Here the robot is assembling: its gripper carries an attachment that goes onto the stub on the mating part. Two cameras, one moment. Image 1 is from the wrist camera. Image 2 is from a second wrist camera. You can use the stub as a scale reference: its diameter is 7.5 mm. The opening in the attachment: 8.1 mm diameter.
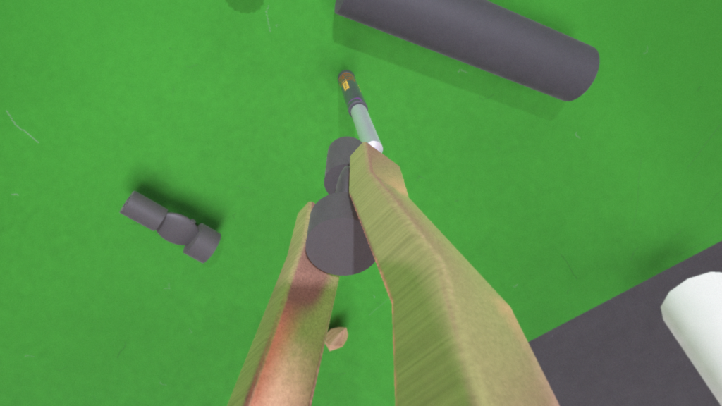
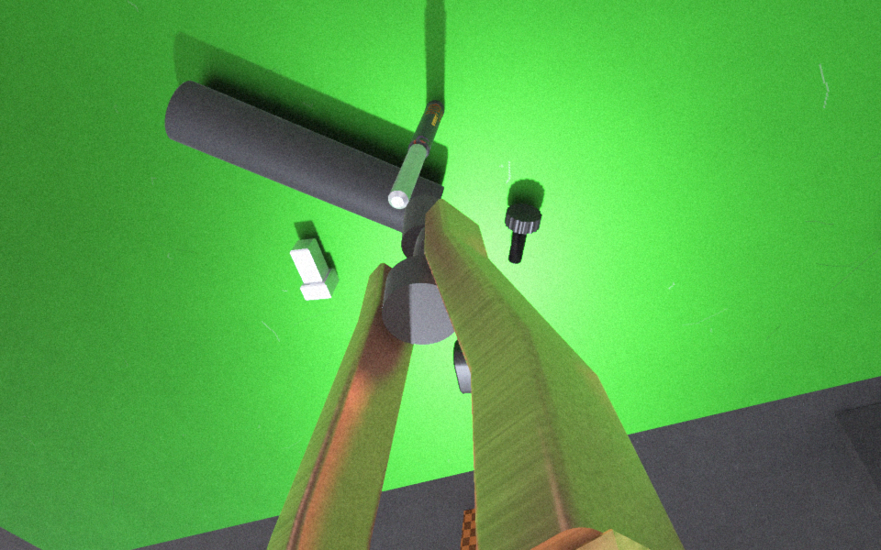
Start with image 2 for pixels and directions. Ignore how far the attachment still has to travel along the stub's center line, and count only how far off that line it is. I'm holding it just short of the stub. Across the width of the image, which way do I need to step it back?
To the left.
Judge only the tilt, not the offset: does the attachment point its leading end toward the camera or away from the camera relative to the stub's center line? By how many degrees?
Away, 5°
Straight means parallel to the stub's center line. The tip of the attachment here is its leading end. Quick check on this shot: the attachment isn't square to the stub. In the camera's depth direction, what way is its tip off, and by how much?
Away from the camera, 5°
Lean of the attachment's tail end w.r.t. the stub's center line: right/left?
Right
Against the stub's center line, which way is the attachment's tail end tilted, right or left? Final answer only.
Right
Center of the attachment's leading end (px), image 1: (347, 153)
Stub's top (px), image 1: (374, 151)
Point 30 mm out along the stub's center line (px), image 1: (388, 190)
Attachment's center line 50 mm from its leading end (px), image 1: (343, 236)
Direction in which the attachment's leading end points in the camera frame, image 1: [0.00, -0.56, 0.83]
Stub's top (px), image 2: (397, 202)
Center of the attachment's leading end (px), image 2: (425, 213)
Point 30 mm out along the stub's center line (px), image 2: (377, 250)
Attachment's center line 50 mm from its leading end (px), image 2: (422, 303)
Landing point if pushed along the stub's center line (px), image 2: (427, 208)
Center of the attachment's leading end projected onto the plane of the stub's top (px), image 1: (346, 149)
